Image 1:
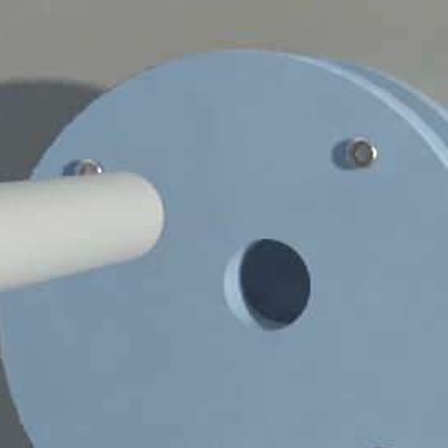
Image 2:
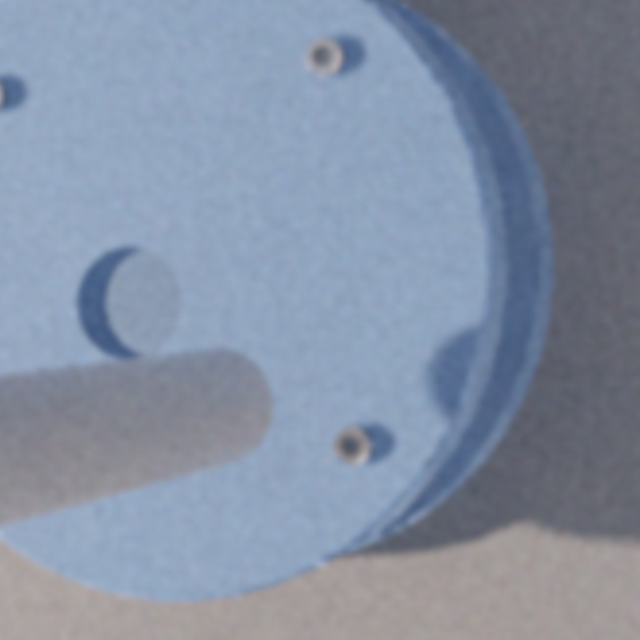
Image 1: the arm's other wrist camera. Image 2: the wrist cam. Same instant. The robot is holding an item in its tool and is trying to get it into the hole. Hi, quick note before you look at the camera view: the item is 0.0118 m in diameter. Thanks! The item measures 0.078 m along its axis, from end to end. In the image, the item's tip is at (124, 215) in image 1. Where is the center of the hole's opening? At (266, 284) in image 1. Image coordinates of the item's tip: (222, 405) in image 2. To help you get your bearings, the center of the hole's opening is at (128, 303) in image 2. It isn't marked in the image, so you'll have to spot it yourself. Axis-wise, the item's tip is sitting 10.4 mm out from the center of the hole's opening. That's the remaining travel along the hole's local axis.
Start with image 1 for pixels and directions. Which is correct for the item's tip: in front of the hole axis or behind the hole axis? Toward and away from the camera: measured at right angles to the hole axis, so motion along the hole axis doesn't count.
Behind
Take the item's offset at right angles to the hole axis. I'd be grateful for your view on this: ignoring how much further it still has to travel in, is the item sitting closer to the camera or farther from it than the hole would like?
farther
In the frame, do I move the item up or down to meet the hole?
down
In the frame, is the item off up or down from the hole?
up
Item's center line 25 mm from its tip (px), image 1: (25, 232)
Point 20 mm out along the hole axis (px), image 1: (209, 307)
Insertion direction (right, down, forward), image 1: [0.22, 0.02, 0.98]
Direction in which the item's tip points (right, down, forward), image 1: [0.21, 0.03, 0.98]
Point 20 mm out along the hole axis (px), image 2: (29, 307)
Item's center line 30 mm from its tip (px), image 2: (67, 436)
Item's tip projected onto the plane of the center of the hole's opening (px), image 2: (264, 397)
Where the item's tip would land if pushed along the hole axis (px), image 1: (158, 209)
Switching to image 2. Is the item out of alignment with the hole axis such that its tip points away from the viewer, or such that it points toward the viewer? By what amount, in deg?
0°
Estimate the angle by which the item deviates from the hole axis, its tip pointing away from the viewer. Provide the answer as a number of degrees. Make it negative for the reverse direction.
0
